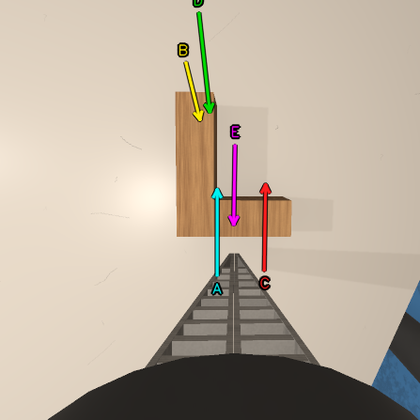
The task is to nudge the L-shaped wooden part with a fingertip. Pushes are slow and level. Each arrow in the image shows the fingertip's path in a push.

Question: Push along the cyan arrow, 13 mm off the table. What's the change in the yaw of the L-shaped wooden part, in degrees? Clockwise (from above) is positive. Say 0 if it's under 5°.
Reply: 0
